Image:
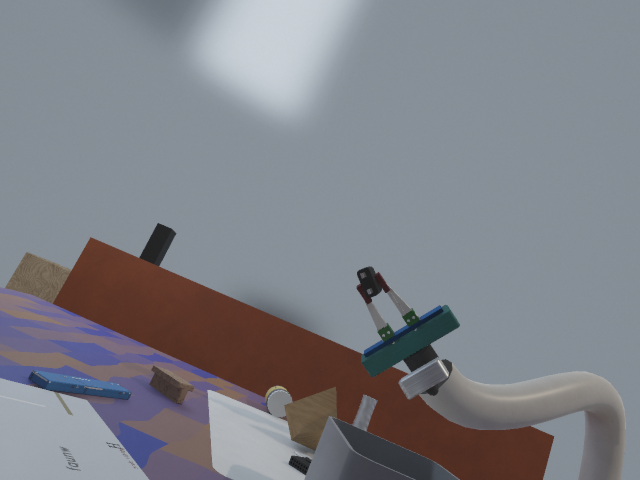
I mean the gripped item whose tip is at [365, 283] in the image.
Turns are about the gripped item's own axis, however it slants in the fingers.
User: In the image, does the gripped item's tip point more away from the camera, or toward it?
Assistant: Toward

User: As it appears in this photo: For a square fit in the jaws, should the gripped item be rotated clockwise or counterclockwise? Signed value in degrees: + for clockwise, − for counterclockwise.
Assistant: -10.0
